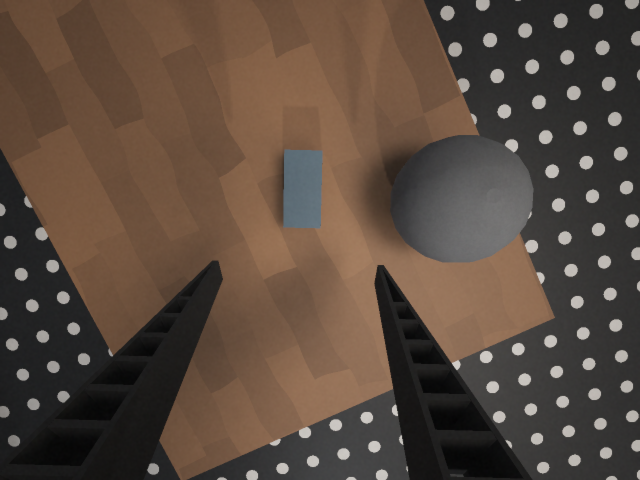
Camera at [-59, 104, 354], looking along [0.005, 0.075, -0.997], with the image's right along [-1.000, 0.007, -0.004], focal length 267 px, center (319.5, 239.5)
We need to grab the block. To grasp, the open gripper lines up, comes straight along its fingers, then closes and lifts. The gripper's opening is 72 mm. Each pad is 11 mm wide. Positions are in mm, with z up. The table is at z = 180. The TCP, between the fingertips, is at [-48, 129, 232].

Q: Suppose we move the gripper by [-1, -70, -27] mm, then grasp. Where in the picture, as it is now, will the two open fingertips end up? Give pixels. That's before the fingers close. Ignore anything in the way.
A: [237, 133] and [369, 137]

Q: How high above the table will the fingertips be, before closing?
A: 24 mm

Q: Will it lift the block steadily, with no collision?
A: No
